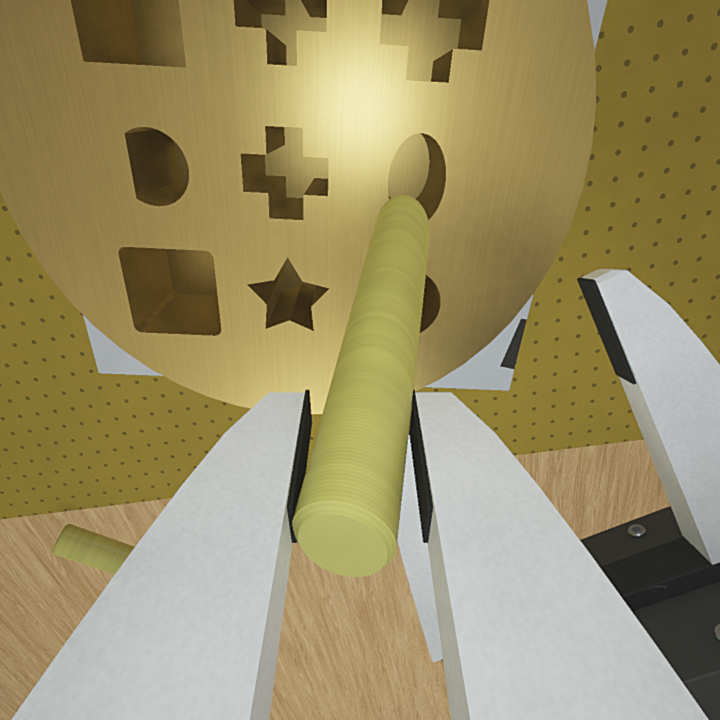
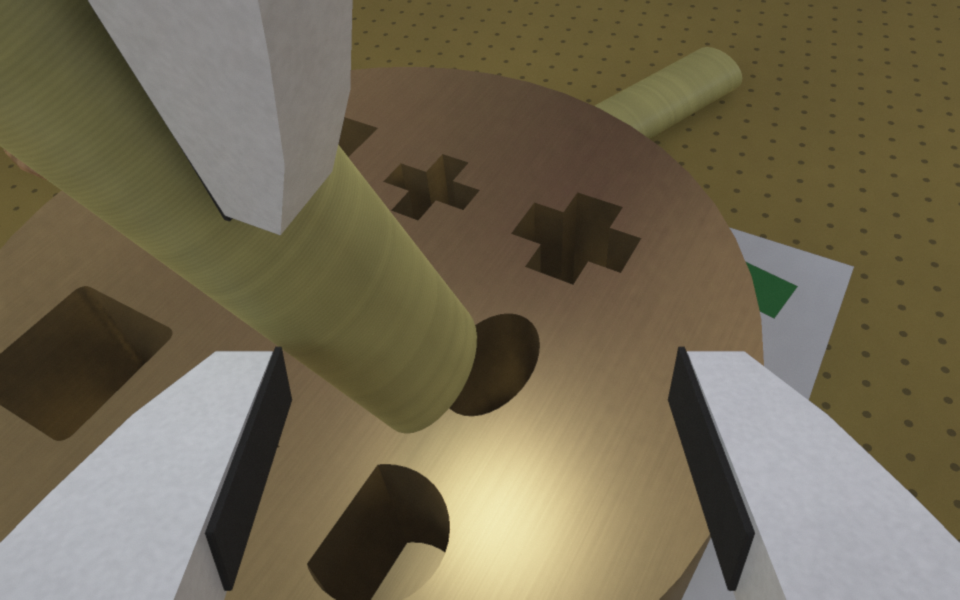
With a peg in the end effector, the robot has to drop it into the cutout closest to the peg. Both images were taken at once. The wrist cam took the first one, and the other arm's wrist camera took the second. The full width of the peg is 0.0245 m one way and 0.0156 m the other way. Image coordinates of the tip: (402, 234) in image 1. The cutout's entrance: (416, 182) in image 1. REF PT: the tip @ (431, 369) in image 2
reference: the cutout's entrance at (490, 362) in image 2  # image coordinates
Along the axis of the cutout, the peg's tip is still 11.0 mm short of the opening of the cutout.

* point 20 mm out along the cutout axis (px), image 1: (425, 193)
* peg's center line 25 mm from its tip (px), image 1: (392, 287)
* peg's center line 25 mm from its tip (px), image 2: (365, 304)
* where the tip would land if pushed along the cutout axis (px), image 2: (438, 403)
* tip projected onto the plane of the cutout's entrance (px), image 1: (399, 225)
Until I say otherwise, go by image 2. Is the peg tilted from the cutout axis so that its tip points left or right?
right
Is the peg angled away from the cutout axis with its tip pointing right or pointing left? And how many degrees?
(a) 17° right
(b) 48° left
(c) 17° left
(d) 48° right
a
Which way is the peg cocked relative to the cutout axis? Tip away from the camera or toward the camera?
away
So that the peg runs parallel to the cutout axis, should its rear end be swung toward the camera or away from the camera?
away
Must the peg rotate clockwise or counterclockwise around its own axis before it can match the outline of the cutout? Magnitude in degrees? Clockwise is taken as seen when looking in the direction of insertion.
clockwise, 3°
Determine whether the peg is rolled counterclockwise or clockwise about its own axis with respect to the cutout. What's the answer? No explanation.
counterclockwise
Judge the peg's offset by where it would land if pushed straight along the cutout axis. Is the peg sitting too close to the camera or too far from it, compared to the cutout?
Too close
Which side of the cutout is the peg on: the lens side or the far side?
the lens side
